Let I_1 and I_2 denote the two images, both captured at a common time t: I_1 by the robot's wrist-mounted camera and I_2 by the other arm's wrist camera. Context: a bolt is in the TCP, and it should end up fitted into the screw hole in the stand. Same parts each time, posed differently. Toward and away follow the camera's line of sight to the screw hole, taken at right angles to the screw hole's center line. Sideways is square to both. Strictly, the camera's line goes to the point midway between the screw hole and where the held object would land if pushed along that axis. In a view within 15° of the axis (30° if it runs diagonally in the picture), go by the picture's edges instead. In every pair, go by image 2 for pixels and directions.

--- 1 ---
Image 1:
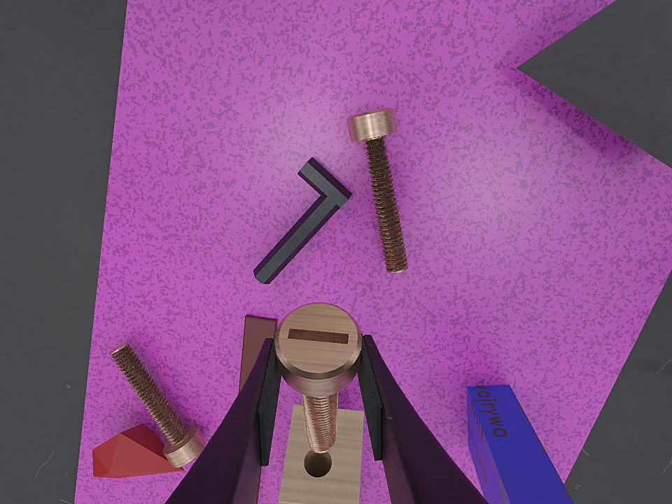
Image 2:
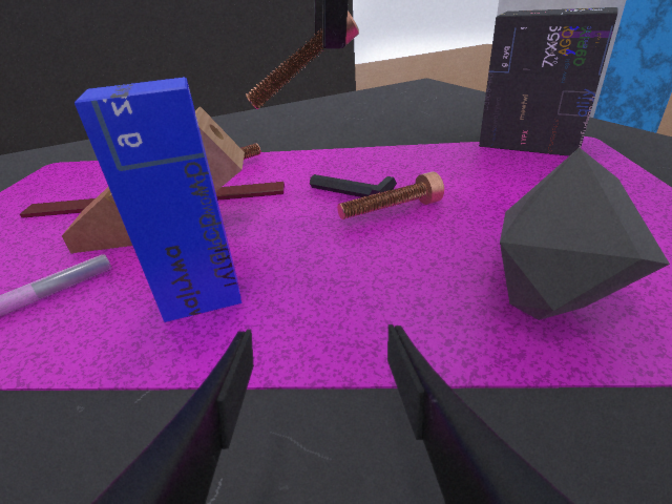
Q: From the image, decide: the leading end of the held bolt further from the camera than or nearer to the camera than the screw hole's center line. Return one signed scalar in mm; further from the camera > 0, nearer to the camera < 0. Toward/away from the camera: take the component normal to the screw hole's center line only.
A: -1
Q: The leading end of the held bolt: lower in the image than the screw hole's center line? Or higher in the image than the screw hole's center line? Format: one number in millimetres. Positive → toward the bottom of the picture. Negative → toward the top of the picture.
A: 1
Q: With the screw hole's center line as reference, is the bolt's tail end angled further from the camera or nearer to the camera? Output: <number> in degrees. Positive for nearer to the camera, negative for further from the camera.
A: 0
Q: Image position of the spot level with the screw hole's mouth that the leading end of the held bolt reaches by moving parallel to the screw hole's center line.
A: (216, 133)

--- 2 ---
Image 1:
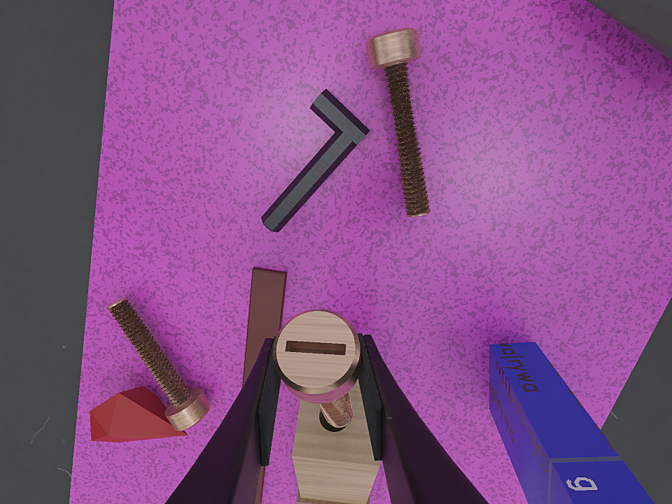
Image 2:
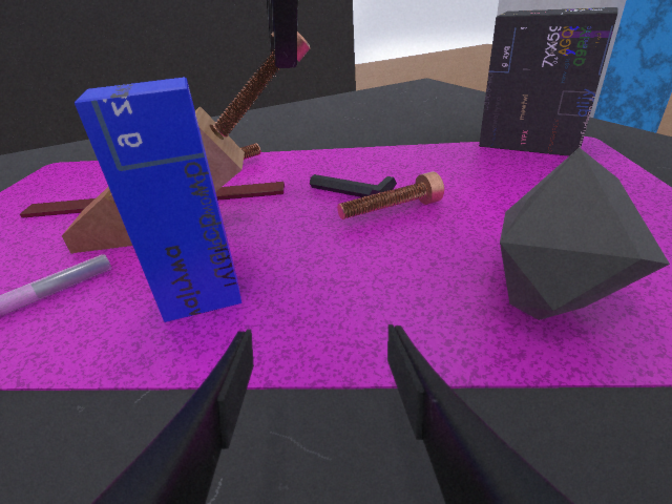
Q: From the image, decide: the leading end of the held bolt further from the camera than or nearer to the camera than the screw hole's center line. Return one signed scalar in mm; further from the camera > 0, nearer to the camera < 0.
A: -1
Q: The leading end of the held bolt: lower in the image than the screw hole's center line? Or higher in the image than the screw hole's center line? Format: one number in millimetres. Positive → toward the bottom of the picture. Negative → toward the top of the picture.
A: 1
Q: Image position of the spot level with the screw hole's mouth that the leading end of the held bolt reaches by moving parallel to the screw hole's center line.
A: (217, 133)

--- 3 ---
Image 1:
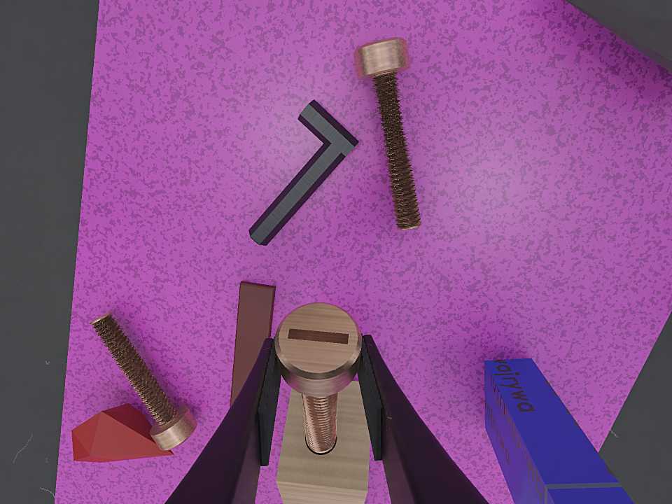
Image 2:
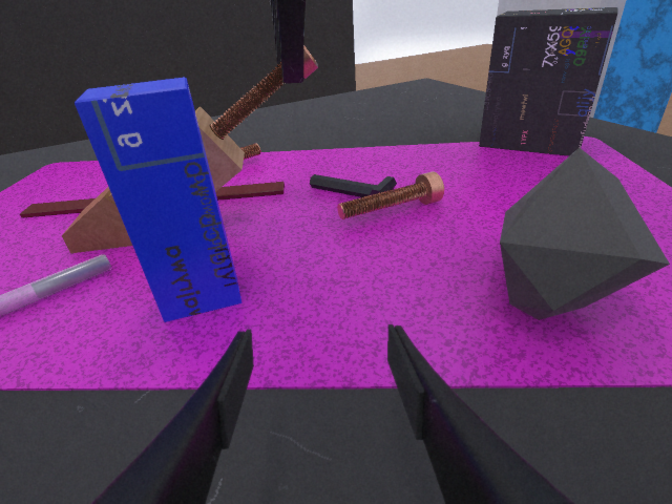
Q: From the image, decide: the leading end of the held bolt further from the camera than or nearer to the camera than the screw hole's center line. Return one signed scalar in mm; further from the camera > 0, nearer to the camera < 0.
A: 0
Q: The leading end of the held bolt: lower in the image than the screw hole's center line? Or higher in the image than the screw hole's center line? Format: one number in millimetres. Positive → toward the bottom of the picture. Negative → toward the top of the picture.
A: 0
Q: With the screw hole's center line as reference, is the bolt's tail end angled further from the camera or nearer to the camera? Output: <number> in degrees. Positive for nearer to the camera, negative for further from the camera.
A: 0
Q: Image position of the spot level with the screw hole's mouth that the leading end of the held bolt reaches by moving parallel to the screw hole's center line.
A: (216, 132)

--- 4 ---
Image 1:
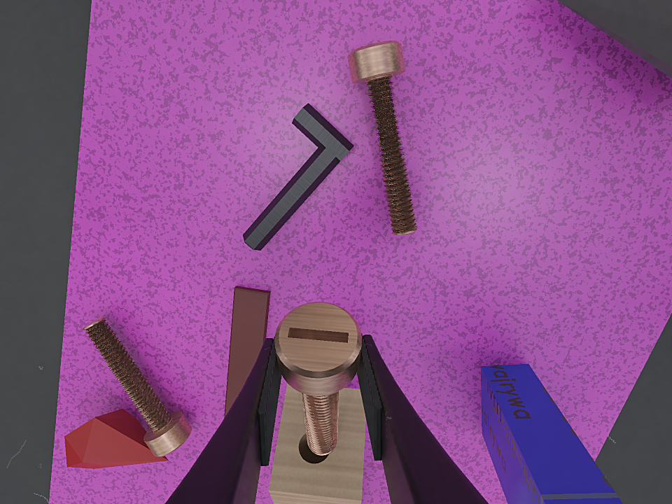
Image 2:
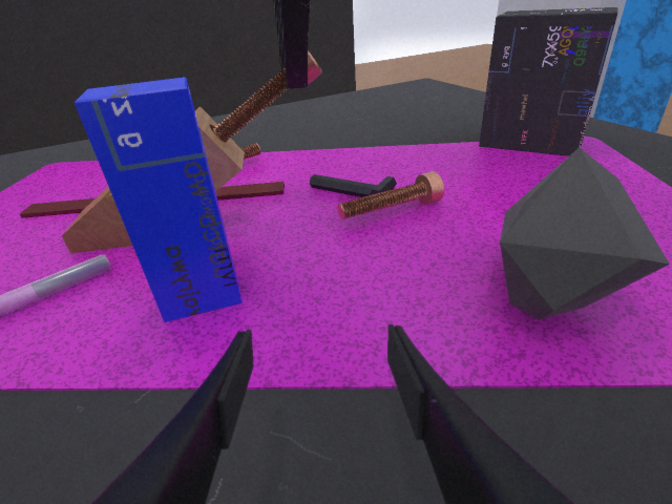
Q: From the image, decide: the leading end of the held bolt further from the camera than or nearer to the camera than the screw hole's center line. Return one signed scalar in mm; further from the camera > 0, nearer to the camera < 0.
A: -2
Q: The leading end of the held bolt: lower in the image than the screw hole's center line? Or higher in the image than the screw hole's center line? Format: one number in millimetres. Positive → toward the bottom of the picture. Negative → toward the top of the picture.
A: 2
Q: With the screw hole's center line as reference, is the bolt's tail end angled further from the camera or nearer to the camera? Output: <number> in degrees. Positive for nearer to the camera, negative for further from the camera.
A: -1
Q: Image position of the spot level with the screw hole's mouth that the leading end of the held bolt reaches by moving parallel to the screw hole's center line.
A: (218, 136)

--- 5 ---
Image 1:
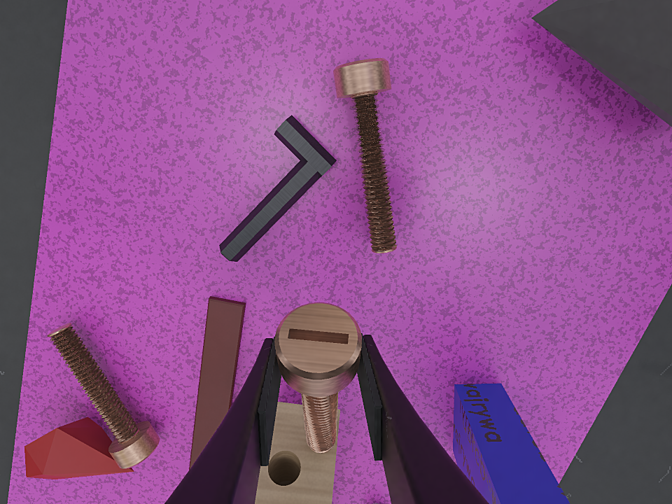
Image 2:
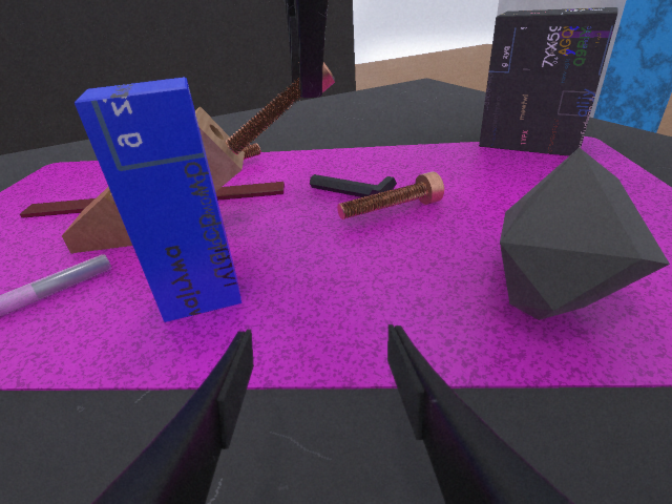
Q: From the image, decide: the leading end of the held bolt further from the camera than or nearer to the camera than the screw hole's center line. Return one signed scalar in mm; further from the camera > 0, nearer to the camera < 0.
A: -9
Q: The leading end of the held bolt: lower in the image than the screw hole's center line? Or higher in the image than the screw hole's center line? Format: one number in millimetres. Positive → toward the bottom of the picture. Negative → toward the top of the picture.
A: 11
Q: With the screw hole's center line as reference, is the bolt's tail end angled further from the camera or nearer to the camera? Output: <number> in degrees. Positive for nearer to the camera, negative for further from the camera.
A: -3
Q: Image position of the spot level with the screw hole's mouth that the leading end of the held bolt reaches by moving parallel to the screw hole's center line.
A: (227, 151)

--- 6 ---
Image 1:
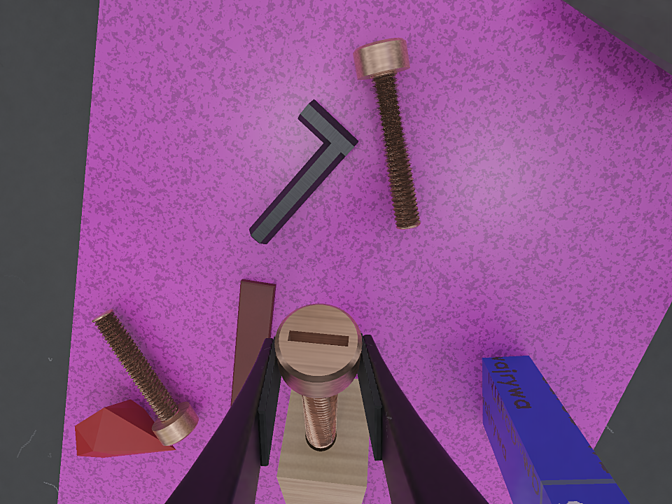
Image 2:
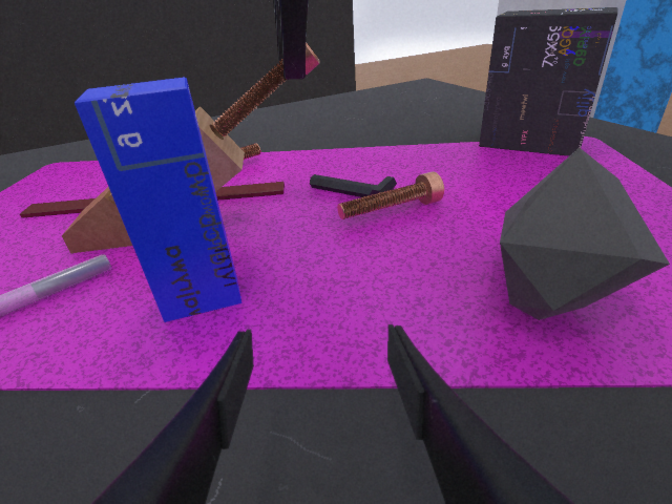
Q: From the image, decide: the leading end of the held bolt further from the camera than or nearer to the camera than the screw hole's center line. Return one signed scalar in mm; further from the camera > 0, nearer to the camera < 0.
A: 0
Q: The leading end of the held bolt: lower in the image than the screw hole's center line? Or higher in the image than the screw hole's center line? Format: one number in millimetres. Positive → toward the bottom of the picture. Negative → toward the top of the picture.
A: 0
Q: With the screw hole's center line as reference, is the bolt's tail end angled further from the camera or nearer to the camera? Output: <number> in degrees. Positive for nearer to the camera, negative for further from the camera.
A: 0
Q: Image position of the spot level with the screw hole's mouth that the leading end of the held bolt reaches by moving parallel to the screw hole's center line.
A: (216, 132)
